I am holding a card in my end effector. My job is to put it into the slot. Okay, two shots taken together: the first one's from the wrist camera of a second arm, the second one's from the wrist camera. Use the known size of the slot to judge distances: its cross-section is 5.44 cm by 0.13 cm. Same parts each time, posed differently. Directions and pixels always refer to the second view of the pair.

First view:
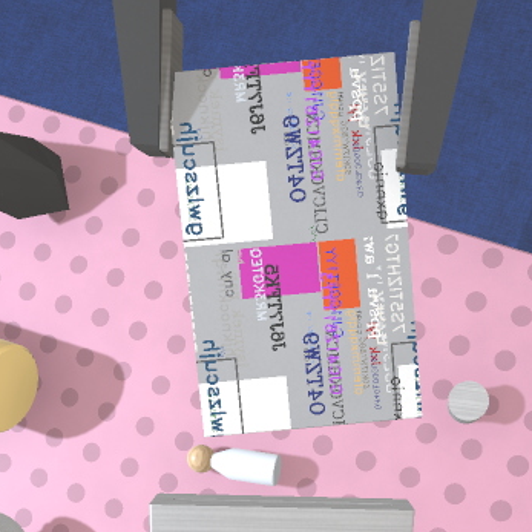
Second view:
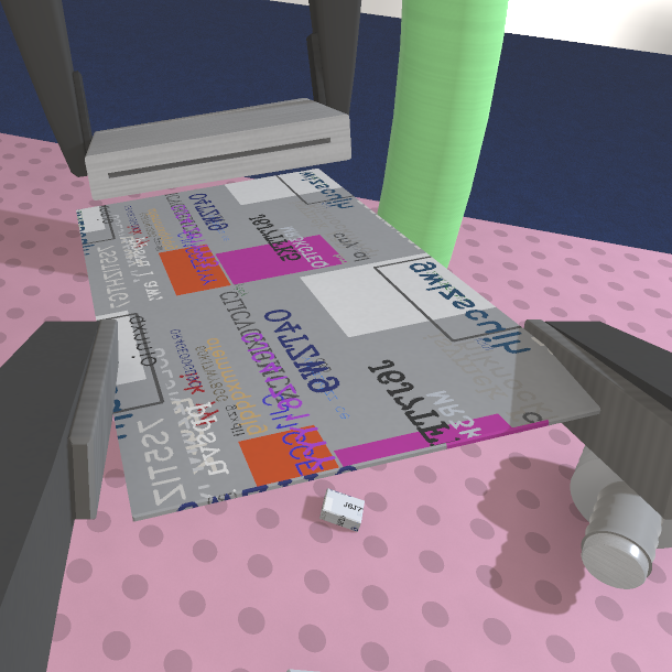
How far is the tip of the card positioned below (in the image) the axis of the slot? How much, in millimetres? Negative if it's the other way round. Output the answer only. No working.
3.6

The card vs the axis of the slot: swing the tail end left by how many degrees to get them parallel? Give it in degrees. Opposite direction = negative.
8

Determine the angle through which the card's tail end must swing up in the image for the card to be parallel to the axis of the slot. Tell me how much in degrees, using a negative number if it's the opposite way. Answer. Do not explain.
6

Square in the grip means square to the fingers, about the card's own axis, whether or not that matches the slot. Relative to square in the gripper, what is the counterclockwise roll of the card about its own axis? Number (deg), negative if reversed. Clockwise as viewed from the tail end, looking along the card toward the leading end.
6

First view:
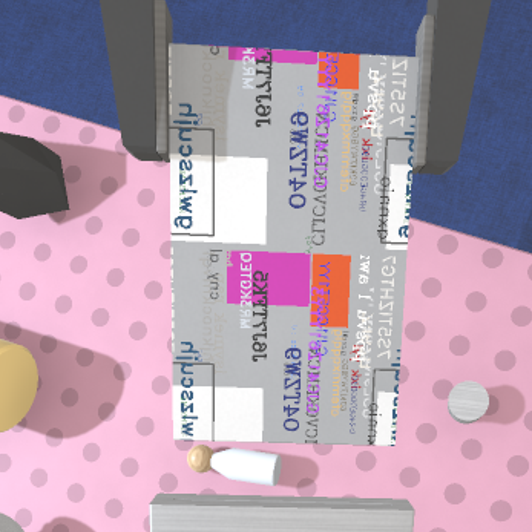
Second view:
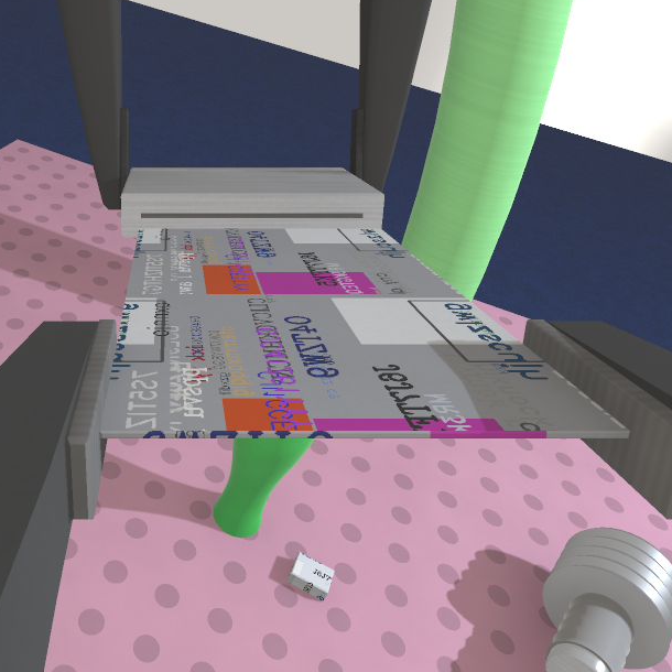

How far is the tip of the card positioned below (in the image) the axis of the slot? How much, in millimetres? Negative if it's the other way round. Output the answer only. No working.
0.0

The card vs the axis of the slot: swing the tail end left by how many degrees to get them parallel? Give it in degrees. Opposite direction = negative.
0

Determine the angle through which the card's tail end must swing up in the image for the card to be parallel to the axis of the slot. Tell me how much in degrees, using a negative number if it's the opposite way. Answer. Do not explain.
0

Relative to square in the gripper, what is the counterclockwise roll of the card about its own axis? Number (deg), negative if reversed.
0

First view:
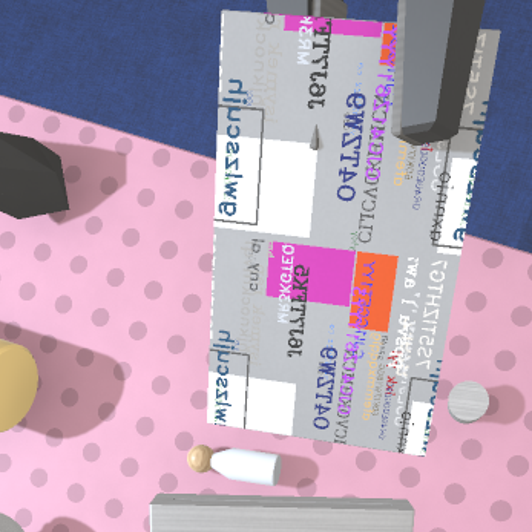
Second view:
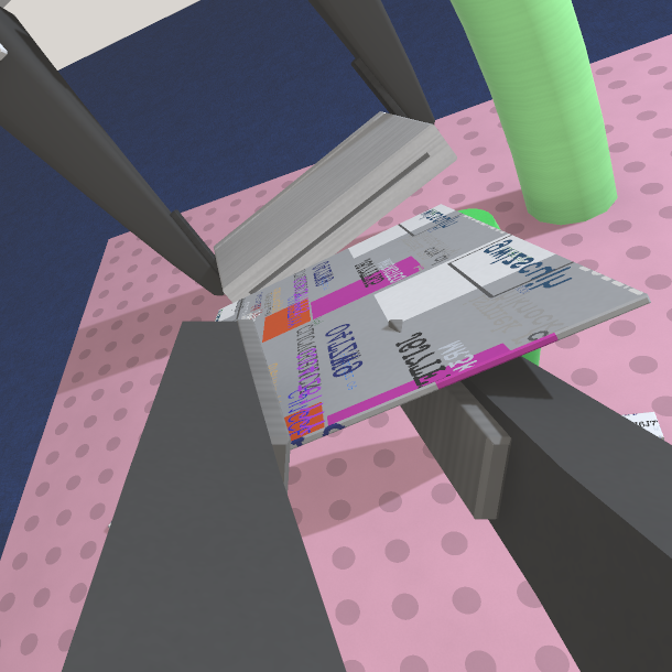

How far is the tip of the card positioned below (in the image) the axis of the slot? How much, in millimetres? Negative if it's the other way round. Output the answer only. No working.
4.0

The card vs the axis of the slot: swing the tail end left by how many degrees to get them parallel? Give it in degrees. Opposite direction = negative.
-10

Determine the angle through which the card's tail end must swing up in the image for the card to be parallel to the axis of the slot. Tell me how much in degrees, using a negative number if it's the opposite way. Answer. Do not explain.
-6

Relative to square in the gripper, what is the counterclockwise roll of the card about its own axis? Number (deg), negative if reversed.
28
